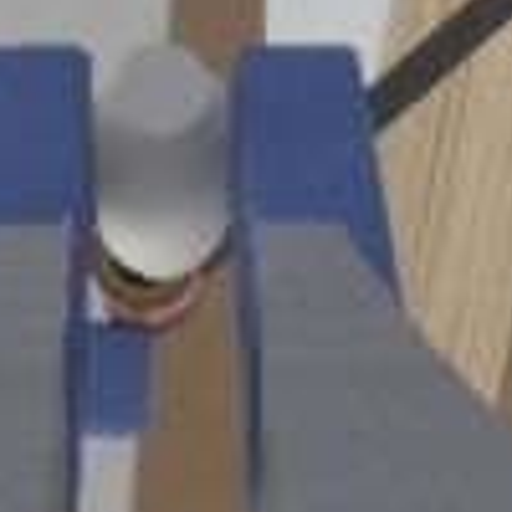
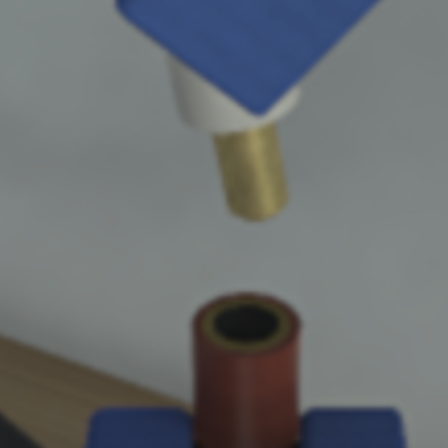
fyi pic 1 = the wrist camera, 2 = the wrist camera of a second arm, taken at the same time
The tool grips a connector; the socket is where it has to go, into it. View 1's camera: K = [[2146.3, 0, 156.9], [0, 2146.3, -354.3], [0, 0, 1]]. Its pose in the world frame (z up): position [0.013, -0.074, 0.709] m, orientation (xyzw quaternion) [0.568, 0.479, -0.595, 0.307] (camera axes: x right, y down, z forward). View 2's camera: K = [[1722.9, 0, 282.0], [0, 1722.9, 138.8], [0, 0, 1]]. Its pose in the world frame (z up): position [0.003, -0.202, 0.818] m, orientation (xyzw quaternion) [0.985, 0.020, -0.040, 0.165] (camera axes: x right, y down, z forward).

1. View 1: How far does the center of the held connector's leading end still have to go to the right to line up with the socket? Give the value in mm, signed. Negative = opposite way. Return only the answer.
-1.7
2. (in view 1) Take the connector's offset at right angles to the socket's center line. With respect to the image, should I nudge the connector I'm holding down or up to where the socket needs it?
up
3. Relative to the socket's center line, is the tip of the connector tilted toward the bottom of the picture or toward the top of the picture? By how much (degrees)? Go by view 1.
10° down
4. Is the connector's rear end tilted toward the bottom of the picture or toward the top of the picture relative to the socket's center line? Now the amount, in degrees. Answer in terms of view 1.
10° up
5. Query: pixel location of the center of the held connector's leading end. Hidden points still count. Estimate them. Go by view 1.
(163, 251)
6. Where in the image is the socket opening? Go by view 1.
(144, 252)
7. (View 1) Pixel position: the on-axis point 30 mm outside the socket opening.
(137, 201)
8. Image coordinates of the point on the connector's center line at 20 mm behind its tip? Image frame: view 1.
(162, 172)
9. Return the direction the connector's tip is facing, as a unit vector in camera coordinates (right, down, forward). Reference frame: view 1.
[0.01, 0.54, 0.84]
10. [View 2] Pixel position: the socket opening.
(246, 324)
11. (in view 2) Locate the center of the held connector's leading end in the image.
(260, 209)
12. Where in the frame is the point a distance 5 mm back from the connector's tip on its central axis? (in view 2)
(250, 160)
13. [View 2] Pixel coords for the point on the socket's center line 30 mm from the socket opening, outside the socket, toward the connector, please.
(246, 22)
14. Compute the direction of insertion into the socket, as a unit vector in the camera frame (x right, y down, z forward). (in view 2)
[-0.01, 0.86, 0.50]
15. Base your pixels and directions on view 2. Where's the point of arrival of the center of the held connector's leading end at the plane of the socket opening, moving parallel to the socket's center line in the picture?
(259, 312)
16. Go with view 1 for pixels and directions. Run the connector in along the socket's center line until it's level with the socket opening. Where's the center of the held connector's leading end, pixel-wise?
(164, 268)
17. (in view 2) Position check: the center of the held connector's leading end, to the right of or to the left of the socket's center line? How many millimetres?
1.2 mm right
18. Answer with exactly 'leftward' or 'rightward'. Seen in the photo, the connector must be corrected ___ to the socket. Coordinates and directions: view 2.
leftward
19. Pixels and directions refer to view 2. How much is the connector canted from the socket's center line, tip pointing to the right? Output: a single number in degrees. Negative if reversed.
10
